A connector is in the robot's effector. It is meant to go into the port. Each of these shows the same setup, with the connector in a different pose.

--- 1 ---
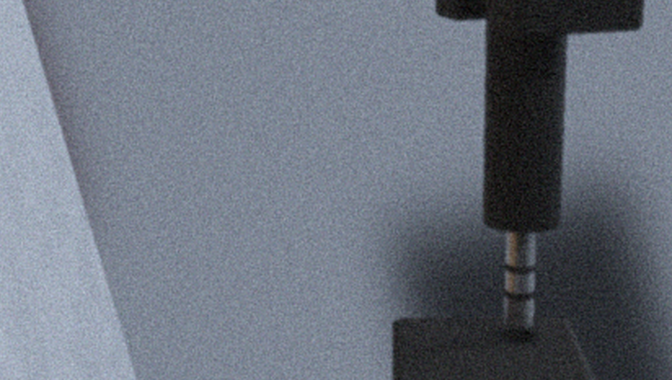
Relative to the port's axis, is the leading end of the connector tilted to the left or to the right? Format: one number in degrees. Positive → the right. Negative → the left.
0
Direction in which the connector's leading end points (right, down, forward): [0.01, 0.96, 0.26]

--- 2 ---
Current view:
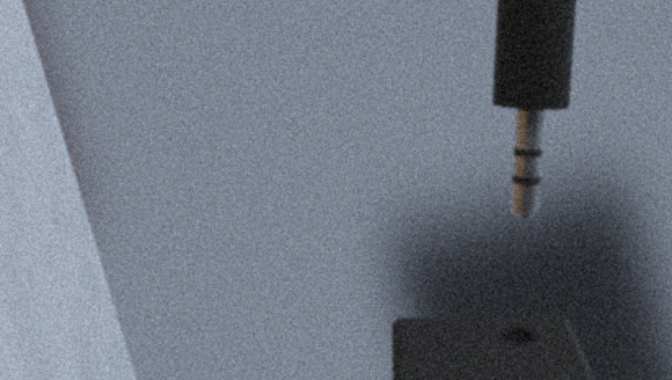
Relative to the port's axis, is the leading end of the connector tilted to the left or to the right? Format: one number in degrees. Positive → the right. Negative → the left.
-2
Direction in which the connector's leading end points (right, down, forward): [-0.03, 0.98, 0.20]

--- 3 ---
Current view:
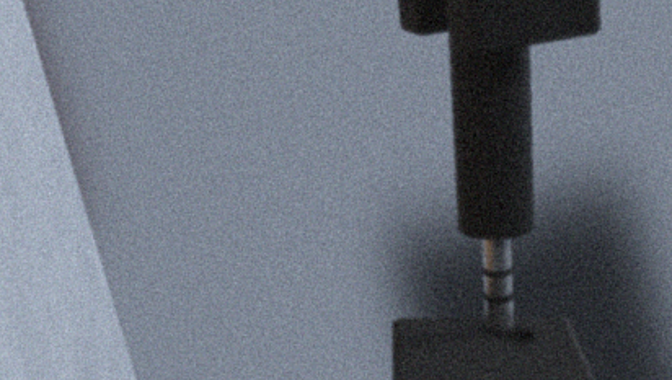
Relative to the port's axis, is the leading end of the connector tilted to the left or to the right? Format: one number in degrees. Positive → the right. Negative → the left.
+3
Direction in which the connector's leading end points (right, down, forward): [0.07, 0.95, 0.30]

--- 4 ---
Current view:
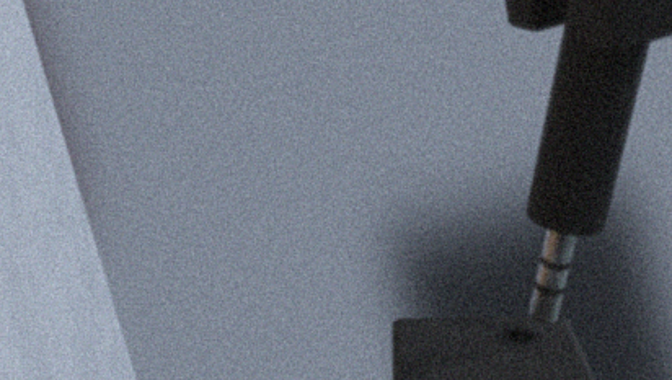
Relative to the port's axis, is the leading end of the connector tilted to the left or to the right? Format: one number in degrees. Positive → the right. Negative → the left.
-9
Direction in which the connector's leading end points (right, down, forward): [-0.13, 0.91, 0.39]

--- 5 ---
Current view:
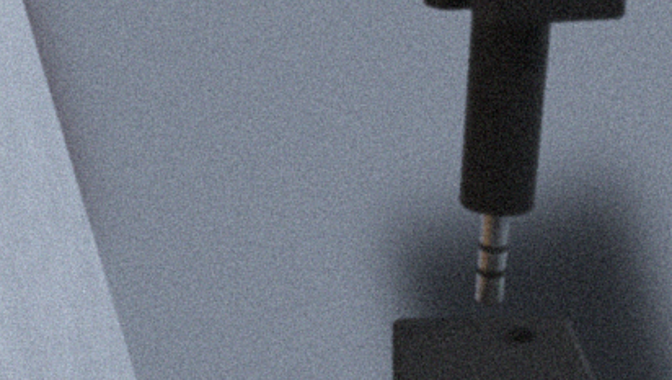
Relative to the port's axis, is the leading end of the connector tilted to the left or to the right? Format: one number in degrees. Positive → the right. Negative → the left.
-3
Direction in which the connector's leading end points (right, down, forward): [-0.03, 0.94, 0.34]

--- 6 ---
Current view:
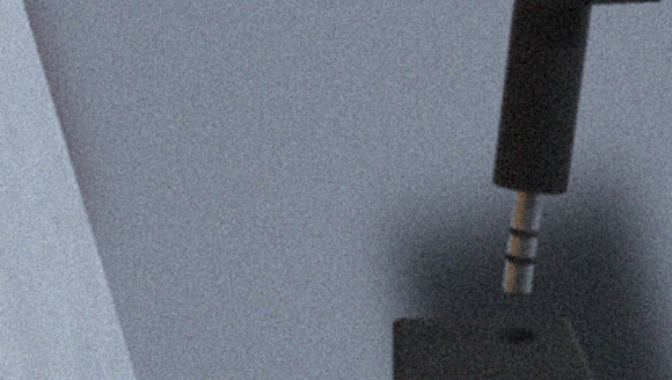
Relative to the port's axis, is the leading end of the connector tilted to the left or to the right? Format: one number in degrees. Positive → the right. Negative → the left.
-5
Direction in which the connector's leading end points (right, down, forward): [-0.10, 0.98, 0.18]

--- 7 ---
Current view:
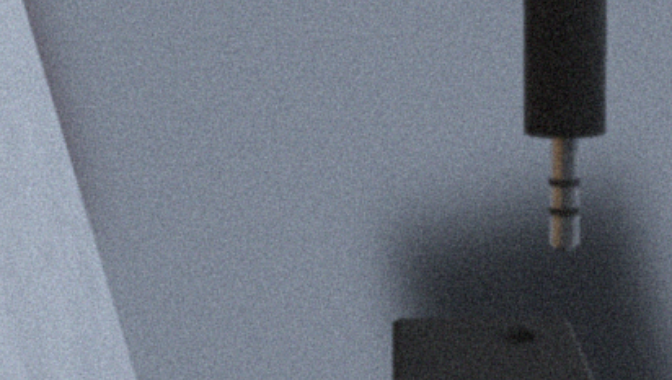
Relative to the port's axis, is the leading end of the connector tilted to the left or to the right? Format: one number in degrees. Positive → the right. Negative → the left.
+2
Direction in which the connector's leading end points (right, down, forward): [0.04, 0.98, 0.20]

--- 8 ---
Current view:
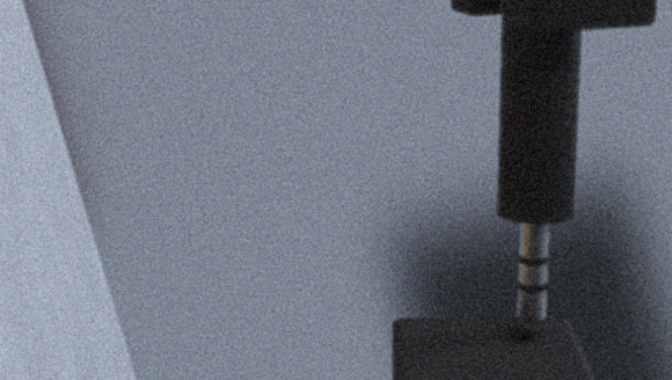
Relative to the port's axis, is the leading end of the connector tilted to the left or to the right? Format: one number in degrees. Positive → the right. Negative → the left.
0
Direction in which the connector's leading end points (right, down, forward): [0.01, 0.97, 0.24]
